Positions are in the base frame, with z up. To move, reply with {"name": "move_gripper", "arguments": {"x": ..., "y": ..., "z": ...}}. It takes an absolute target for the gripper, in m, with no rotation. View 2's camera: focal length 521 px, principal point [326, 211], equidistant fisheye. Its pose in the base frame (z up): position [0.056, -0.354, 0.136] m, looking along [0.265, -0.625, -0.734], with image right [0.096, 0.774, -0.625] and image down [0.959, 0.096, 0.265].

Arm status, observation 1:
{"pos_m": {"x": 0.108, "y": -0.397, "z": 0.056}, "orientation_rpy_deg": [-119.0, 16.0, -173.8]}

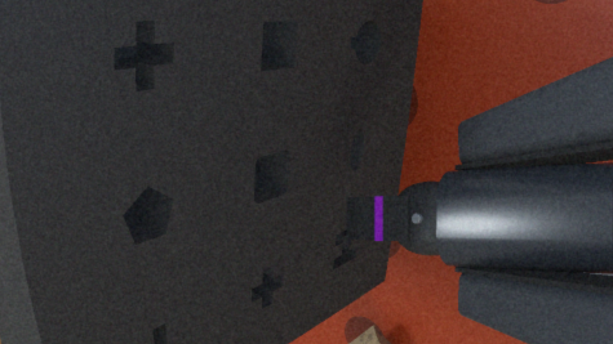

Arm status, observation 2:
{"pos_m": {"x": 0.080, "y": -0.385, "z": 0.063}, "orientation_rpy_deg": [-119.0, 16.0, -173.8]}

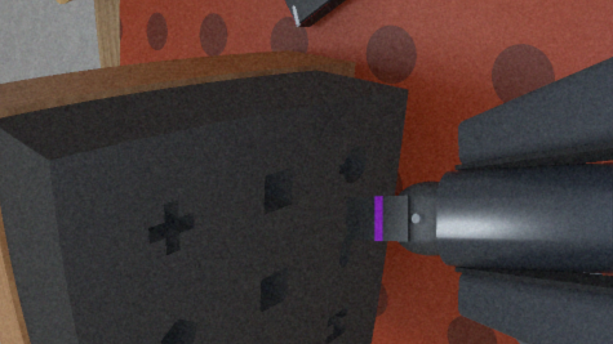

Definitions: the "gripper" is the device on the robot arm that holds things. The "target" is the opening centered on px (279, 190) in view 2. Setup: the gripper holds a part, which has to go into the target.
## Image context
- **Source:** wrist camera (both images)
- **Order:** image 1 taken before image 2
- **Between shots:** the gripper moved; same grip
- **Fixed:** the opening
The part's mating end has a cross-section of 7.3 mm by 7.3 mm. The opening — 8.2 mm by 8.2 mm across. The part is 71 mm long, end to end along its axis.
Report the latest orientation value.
[-119.0, 16.0, -173.8]
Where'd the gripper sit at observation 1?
{"x": 0.108, "y": -0.397, "z": 0.056}
